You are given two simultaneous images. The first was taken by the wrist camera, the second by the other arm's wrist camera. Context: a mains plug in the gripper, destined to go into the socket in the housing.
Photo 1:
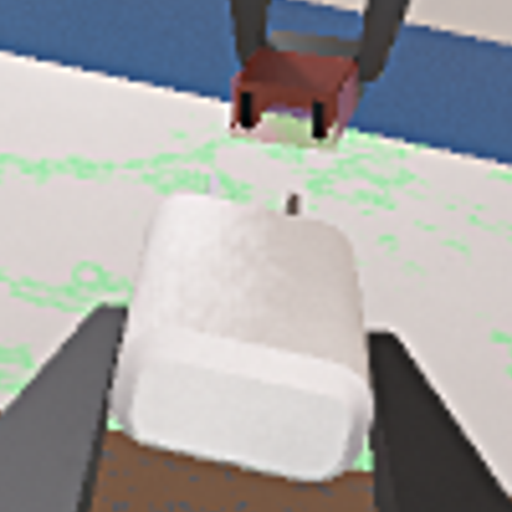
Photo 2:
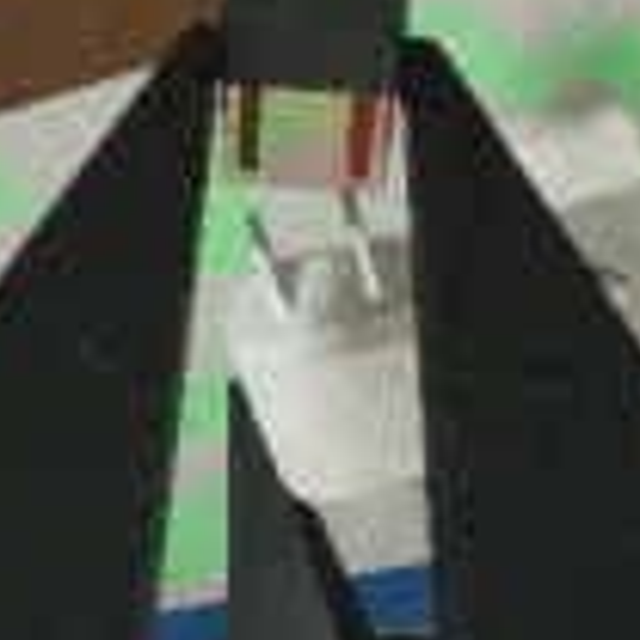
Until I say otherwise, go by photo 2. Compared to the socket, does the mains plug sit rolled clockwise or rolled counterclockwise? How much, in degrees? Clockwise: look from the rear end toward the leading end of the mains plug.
11° clockwise

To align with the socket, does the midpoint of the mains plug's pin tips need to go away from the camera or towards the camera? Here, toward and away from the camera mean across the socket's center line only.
towards

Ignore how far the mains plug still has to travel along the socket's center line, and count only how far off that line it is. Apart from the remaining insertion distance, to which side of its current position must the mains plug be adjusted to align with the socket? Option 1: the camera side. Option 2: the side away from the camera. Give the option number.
1

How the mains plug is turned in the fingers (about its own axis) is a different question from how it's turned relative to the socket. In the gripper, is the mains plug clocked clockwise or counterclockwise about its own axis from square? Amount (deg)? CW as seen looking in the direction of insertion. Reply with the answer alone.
8° clockwise

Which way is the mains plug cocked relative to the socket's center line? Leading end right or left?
left

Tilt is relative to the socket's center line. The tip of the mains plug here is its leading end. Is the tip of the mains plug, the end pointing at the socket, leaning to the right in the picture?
No
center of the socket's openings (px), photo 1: (282, 115)
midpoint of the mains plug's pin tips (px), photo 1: (250, 200)
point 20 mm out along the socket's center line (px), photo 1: (250, 161)
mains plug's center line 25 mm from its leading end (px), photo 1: (246, 280)
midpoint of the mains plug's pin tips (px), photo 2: (301, 218)
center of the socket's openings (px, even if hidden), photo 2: (303, 150)
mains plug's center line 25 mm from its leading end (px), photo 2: (337, 326)
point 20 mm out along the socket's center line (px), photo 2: (295, 249)
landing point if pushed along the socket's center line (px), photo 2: (310, 110)
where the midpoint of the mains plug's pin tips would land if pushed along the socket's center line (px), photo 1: (284, 147)

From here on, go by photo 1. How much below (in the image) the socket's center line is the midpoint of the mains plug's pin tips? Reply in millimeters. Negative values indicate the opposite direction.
5.9
